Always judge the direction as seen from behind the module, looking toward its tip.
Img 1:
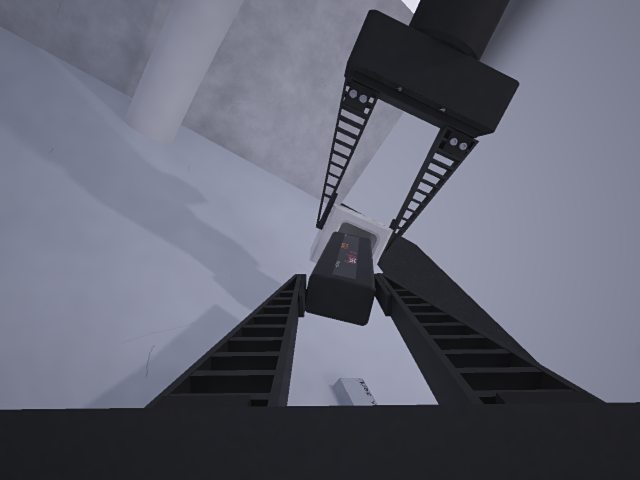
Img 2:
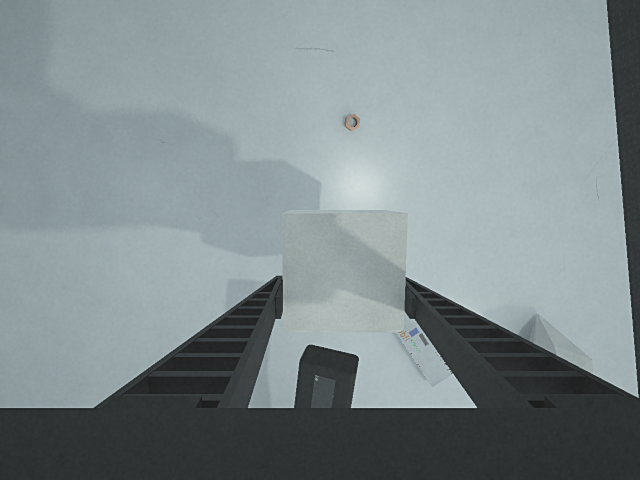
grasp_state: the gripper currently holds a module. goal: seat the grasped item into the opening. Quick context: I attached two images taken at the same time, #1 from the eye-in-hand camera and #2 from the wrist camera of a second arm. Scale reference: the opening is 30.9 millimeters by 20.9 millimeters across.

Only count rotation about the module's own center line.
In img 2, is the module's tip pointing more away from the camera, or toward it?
toward

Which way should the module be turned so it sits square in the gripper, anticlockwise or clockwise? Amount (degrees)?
anticlockwise, 11°

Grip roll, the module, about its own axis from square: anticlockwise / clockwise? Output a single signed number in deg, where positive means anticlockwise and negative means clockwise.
-11
